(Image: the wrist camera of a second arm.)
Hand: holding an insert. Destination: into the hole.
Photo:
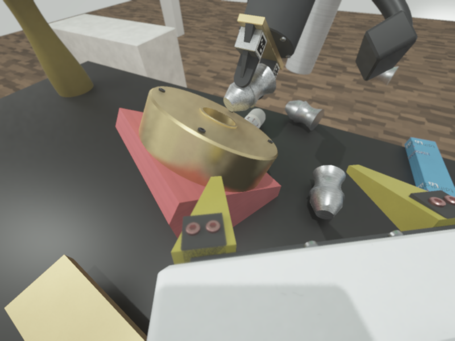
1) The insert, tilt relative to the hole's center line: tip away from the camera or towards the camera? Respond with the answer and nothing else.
Towards
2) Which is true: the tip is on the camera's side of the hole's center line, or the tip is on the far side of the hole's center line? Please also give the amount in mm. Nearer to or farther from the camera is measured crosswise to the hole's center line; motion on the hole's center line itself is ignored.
Can't tell exactly from this view: probably between 19.0 mm to the far side and 35.0 mm to the far side. A closer look or another angle would help.
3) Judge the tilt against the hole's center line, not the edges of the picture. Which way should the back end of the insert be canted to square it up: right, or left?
It should be canted left.
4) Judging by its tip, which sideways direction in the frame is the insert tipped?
Left
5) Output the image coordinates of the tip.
(228, 104)
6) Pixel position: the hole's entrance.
(219, 116)
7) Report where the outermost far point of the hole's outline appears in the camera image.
(221, 112)
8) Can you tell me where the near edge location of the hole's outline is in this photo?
(217, 120)
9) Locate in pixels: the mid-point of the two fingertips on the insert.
(247, 93)
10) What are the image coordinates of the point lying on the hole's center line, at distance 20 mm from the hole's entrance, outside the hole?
(229, 95)
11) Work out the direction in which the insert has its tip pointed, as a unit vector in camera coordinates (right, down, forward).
[-0.77, 0.60, -0.20]
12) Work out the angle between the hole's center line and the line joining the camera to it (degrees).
76.7
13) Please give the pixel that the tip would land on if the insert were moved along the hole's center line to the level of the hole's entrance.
(224, 112)
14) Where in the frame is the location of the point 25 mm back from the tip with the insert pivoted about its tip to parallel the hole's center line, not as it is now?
(239, 80)
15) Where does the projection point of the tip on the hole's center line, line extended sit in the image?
(223, 107)
